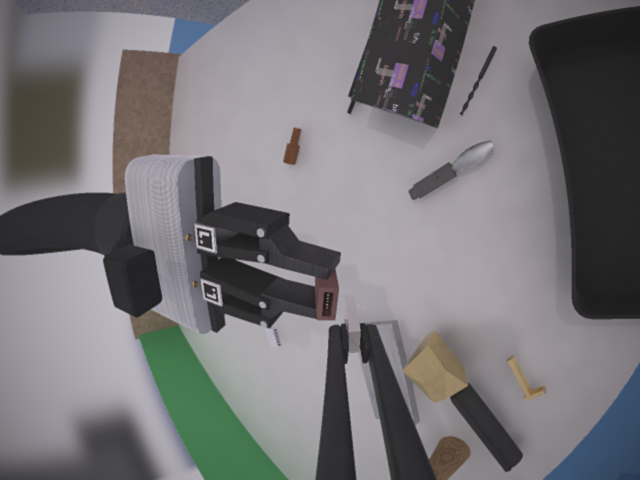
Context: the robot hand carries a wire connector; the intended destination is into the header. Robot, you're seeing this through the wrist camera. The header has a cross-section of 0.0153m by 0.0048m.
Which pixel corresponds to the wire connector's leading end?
(349, 305)

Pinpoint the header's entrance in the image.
(327, 304)

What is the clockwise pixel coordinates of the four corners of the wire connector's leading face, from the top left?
(345, 295), (354, 294), (354, 314), (345, 315)

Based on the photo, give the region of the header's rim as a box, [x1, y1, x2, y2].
[321, 292, 333, 316]

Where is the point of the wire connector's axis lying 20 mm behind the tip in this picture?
(353, 336)

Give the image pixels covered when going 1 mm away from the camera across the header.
1.6

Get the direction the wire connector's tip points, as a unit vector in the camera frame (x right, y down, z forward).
[-0.01, -0.56, 0.83]

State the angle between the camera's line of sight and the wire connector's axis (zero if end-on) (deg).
47°

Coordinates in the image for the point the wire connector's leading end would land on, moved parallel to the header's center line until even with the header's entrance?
(349, 301)

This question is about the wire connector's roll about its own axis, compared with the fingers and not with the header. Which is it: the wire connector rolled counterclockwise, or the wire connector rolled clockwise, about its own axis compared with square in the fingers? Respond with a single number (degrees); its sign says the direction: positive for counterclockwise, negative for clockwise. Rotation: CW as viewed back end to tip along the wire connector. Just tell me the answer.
5

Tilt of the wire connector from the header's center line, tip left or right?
right

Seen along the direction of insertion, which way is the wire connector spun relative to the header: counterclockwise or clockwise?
It's spun counterclockwise.

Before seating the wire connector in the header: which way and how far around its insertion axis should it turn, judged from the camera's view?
clockwise 8°

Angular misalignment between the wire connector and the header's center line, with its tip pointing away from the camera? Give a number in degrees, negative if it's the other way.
-11

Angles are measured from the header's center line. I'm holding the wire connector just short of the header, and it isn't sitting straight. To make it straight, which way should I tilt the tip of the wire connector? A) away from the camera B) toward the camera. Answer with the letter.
A

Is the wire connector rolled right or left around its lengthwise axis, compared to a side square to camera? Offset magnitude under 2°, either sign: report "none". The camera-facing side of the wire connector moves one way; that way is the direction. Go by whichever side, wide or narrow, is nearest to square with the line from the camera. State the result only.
right
